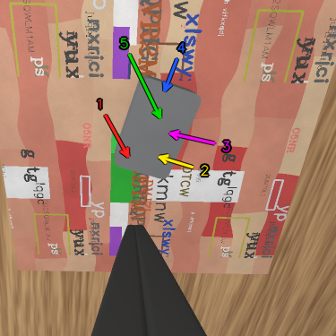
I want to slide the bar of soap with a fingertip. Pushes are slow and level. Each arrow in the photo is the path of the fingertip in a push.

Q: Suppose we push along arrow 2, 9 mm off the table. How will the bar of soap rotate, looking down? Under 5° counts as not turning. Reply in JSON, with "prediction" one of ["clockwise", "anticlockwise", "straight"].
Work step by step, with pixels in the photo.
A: The push goes from (192, 167) to (159, 157).
In the photo, it goes mostly left.
The center of mass is at (154, 128).
The push's line passes below the center of mass.
Pushing left, below the center of mass, turns it clockwise.
Answer: {"prediction": "clockwise"}
